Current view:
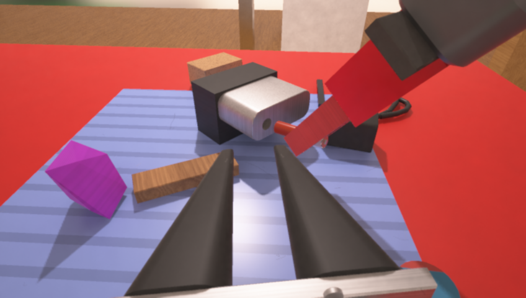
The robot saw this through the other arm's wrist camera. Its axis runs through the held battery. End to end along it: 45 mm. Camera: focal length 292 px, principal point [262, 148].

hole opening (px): [266, 124]
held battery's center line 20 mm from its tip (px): [297, 133]

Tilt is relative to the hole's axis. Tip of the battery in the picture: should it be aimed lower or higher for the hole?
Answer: higher

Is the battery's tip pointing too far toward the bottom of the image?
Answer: Yes
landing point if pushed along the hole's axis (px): [266, 121]

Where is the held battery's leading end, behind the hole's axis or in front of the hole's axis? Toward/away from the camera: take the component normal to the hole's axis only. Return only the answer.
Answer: in front
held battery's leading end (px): [277, 126]
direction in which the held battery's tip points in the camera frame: [-0.77, -0.29, 0.56]
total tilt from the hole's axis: 9°
